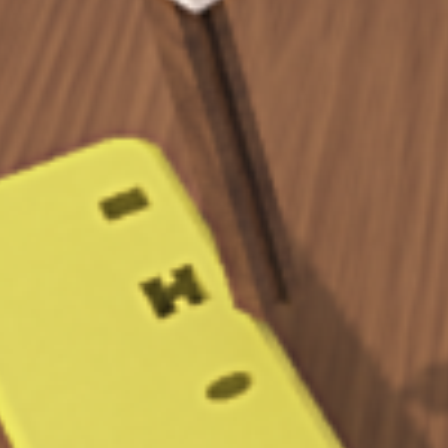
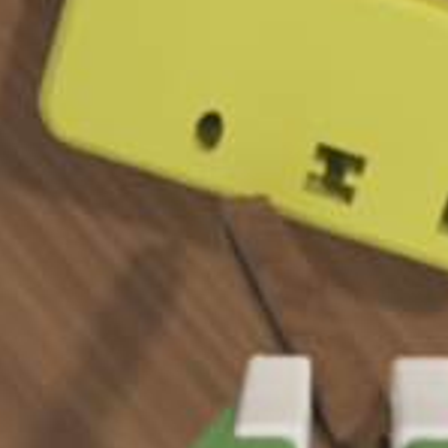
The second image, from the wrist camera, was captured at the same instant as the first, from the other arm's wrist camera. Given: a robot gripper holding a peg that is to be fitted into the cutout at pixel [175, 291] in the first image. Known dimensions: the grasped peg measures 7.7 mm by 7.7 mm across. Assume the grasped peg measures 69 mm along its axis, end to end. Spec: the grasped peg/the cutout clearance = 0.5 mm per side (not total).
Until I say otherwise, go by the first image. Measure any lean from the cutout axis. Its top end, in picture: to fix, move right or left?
right
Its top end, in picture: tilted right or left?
left
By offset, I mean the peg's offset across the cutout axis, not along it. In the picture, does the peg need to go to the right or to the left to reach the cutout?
It needs to go to the left.
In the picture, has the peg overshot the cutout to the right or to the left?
It has overshot to the right.
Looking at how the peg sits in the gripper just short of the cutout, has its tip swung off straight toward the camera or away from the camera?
Its tip has swung 17° toward the camera.
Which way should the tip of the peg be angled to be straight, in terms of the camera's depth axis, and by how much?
Away from the camera, 17°
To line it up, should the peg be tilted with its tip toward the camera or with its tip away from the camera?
Tilt it 17° with its tip away from the camera.
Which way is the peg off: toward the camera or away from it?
Toward the camera, 9.4 mm.
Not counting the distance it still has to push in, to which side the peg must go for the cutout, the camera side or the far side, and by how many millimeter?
To the far side, 9.4 mm.
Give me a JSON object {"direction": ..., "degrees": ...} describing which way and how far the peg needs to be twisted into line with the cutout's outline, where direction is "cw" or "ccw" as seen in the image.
{"direction": "cw", "degrees": 19}
